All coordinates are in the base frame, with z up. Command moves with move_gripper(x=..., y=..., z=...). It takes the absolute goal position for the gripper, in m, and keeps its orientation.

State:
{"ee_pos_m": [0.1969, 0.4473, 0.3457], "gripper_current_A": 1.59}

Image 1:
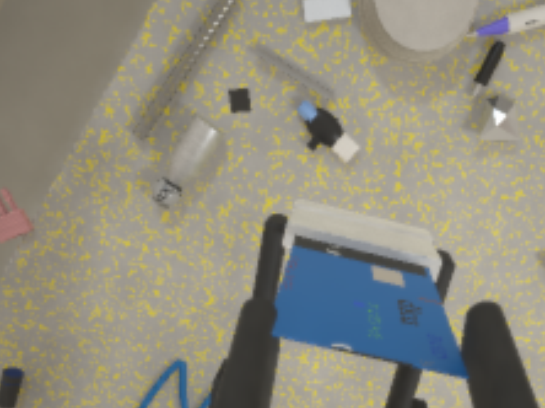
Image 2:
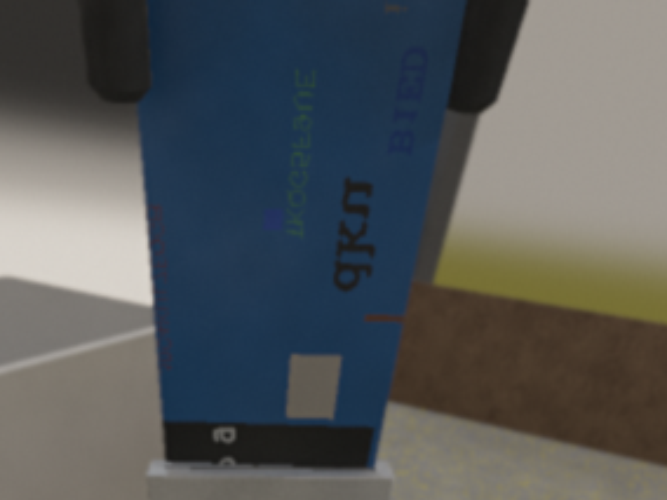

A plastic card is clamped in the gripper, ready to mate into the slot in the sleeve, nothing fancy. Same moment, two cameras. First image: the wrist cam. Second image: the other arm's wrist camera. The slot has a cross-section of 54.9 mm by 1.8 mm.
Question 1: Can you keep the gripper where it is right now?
move_gripper(x=0.1969, y=0.4473, z=0.3457)

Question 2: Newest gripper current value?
1.59 A
